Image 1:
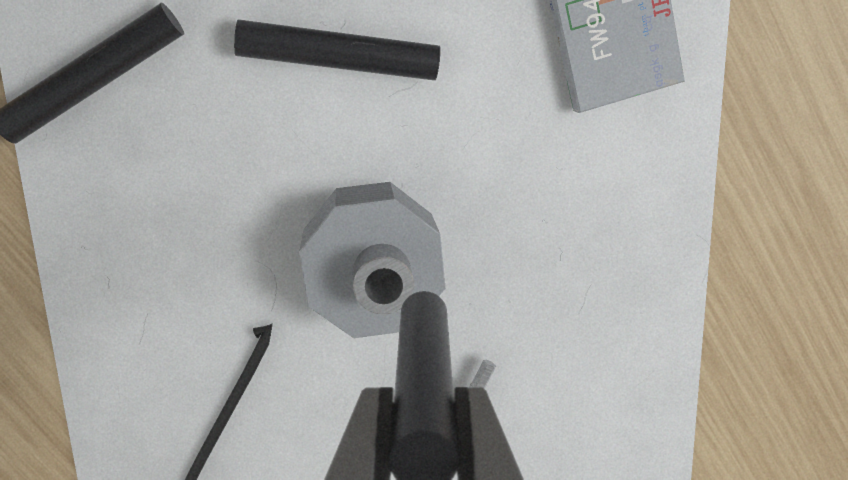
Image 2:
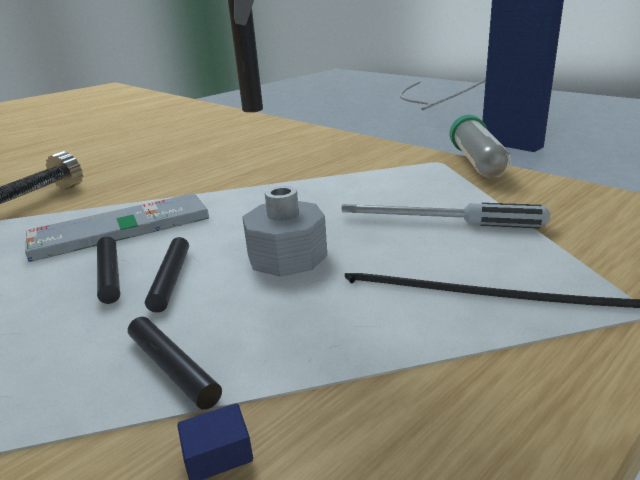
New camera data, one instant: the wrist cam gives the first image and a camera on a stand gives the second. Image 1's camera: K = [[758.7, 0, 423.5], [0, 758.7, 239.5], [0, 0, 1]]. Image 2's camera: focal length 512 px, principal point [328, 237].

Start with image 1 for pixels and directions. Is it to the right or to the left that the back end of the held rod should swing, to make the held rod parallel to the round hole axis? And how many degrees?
6° right
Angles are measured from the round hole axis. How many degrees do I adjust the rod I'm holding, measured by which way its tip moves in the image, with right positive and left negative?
-6°
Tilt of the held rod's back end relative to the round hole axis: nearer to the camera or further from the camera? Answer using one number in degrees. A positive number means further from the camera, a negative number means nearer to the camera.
-1
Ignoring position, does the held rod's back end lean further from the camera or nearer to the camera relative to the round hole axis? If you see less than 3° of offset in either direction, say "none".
none
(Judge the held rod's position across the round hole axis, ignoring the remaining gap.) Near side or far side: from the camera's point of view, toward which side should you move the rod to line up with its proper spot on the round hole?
Far side
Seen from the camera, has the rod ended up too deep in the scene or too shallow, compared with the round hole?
Too shallow
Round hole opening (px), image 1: [383, 286]
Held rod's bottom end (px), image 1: [424, 312]
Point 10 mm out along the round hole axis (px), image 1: [385, 298]
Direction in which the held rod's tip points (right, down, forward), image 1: [0.00, -0.28, 0.96]
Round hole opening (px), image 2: [280, 191]
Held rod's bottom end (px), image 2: [252, 109]
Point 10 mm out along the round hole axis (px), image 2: [279, 174]
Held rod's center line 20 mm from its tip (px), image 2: [247, 69]
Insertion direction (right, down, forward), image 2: [0.06, 0.89, 0.45]
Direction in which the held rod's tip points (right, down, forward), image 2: [0.04, 0.84, 0.54]
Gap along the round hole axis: 44.1 mm
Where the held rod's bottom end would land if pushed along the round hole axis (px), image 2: [262, 189]
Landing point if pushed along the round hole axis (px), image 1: [408, 254]
